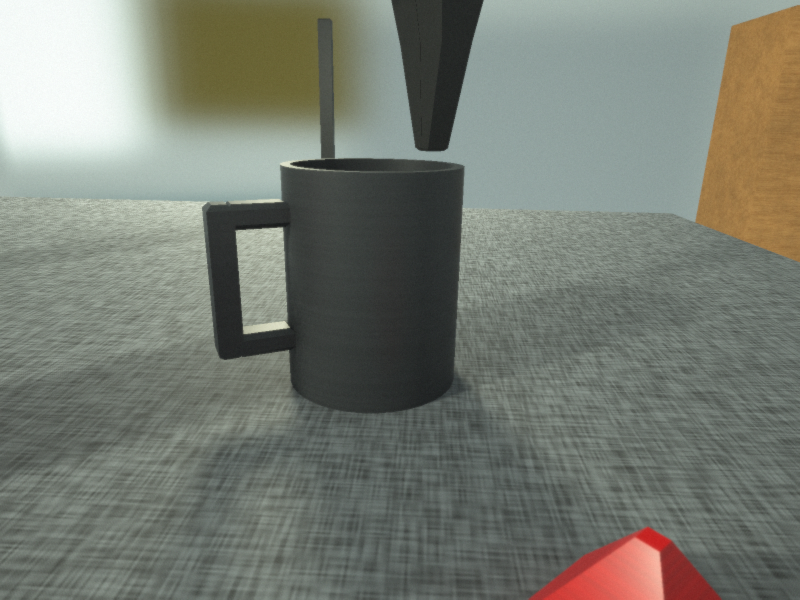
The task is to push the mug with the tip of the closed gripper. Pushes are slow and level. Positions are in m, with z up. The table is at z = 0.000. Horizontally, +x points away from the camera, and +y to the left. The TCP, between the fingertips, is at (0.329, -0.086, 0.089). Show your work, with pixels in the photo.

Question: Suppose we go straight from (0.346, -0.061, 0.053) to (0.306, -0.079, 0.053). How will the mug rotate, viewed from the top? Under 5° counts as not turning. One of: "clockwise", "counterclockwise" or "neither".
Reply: Center of mass: (357, 289)
Path: (375, 223) to (415, 241)
Looking along the push, its line passes 0.031 m left of the center of mass.
Pushing on the left turns it clockwise.
Answer: clockwise
